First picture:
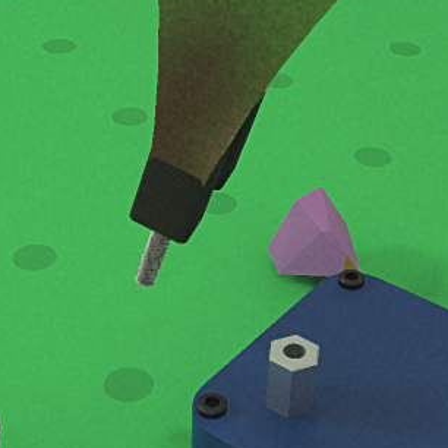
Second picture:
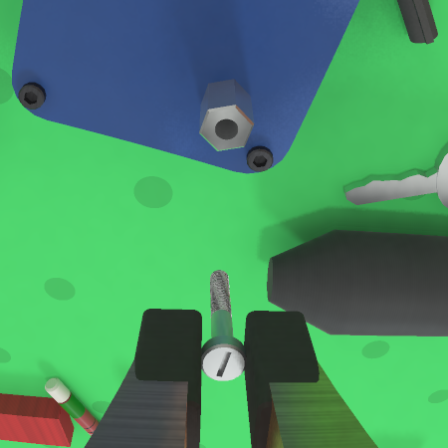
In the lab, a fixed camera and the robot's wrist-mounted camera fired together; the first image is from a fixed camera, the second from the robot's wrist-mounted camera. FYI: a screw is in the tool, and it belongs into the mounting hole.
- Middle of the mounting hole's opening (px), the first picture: [294, 351]
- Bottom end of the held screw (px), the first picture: [144, 279]
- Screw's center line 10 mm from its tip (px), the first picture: [158, 243]
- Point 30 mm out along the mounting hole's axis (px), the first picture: [306, 222]
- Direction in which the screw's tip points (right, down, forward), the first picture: [-0.32, 0.69, 0.65]
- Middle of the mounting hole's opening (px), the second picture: [226, 129]
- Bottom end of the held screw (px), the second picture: [219, 277]
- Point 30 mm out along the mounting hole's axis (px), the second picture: [228, 229]
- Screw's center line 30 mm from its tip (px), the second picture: [223, 362]
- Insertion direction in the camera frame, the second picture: [0.06, -0.67, 0.74]
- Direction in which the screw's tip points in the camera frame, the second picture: [0.04, -0.43, 0.90]
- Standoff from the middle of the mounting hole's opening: 8 mm
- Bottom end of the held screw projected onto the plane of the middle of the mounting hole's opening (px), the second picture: [219, 252]
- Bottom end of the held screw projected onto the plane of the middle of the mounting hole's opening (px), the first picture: [145, 311]
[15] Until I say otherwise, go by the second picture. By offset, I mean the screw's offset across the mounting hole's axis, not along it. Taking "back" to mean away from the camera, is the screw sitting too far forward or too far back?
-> too far back
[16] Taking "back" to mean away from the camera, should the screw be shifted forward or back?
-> forward
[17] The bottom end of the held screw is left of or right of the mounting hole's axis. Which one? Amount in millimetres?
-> Left, 2 mm
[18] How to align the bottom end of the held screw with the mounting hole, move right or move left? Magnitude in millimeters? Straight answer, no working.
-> Right, 2 mm
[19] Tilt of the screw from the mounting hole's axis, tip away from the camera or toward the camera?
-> Away
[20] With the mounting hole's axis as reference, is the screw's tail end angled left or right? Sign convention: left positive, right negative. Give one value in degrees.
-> -2
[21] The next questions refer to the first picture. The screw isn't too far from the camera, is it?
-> Yes, it is.
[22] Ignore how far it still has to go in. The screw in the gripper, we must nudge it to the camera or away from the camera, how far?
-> To the camera, 10 mm.
